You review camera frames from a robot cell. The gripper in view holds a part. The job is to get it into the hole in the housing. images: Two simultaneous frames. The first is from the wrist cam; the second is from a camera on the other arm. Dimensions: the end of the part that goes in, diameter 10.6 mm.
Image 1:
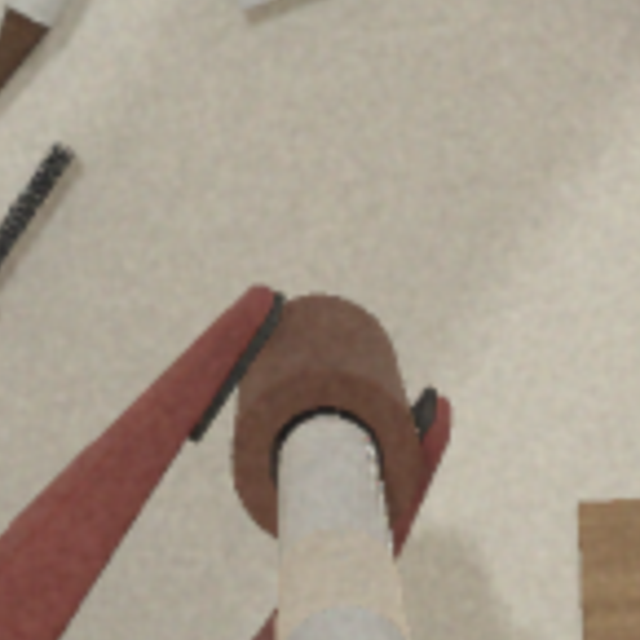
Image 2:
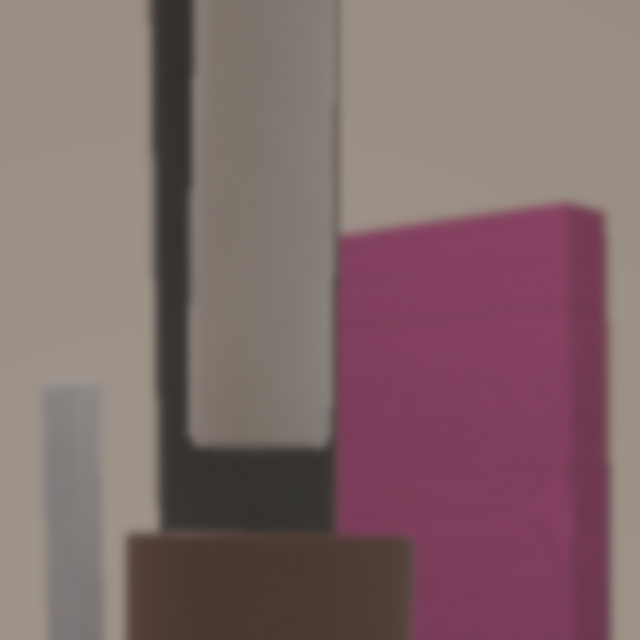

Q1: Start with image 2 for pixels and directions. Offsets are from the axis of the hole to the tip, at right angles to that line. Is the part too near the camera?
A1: No
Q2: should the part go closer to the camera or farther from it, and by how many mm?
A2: closer to the camera, 1.5 mm
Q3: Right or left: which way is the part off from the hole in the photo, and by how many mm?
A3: Left, 0.9 mm
